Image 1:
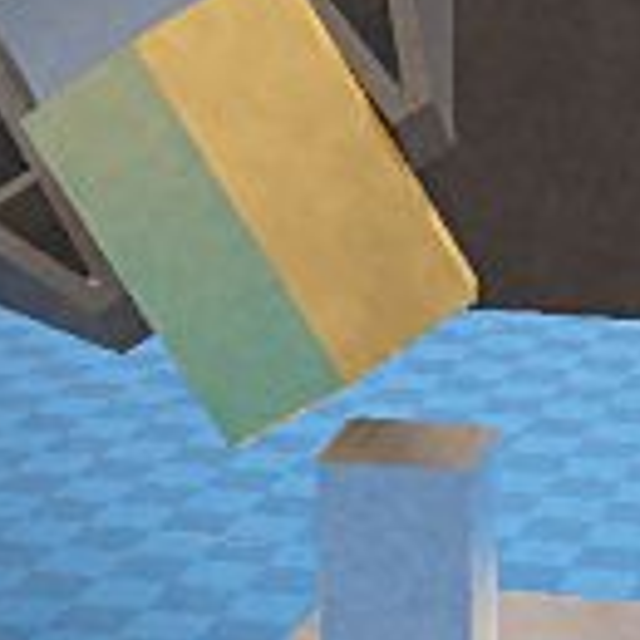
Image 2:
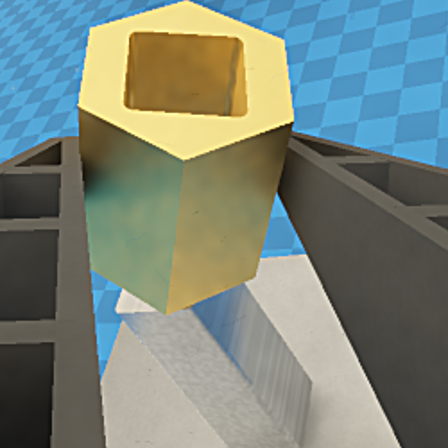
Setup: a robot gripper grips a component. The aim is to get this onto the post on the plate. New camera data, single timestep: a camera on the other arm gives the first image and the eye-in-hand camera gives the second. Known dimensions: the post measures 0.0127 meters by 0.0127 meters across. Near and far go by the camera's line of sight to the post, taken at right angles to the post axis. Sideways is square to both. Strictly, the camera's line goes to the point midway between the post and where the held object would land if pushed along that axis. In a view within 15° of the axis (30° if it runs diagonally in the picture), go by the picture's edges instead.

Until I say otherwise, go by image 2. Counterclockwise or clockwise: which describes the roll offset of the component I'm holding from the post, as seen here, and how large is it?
Counterclockwise, 14°.
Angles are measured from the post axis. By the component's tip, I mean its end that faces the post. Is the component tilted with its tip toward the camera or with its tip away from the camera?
It's tilted 24° with its tip away from the camera.
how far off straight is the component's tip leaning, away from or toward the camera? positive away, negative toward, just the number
+24°
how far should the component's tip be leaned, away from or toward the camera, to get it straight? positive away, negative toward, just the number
-24°
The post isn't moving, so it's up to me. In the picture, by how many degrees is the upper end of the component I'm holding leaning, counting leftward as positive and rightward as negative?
-23°
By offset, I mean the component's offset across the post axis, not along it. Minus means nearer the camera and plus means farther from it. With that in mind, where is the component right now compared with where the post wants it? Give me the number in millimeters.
-1.6 mm
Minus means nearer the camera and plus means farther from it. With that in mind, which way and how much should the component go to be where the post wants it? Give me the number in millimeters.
+1.6 mm
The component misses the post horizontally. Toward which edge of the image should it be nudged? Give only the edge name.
left
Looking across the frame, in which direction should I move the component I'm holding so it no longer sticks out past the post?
To the left.
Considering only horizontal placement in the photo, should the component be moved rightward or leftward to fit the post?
It should be moved leftward.
